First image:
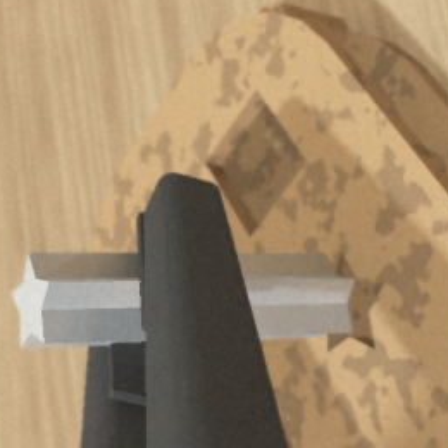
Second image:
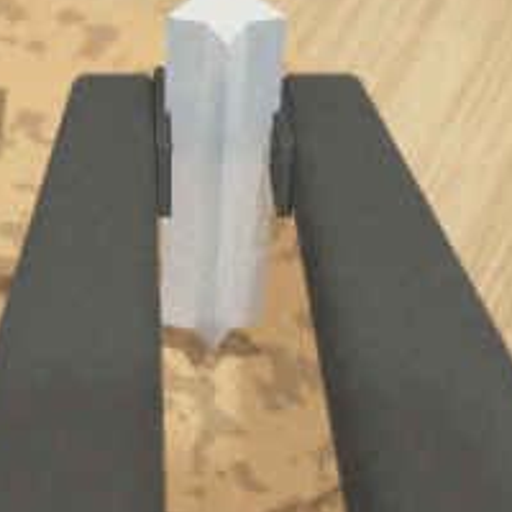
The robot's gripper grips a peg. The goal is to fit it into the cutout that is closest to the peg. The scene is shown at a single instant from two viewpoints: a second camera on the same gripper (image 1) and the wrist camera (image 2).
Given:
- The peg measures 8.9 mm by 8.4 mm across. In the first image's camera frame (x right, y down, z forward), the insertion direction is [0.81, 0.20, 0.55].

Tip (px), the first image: [331, 297]
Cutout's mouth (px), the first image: [346, 305]
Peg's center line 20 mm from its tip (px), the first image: [168, 301]
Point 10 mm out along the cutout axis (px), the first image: [279, 301]
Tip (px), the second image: [211, 311]
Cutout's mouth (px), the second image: [203, 330]
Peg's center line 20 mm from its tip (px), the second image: [218, 148]
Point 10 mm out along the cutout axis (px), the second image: [225, 261]
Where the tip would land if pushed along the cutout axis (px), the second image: [206, 325]
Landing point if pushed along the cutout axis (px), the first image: [345, 298]
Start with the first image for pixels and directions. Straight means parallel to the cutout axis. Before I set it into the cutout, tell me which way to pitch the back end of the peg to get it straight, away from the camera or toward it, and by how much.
Toward the camera by 9°
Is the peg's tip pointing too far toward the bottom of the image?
No
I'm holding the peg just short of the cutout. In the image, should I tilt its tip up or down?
Down
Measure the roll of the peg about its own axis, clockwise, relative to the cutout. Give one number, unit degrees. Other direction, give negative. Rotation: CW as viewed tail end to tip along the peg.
-1
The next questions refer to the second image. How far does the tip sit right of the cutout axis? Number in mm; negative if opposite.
0.1
